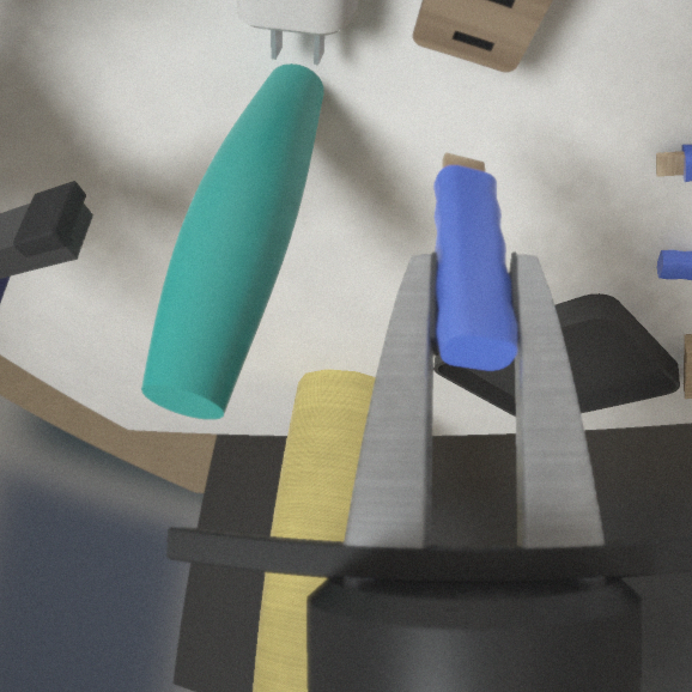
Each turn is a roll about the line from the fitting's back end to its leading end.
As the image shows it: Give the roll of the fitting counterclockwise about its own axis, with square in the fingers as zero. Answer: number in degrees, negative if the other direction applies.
-20
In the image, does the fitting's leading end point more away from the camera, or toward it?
Away
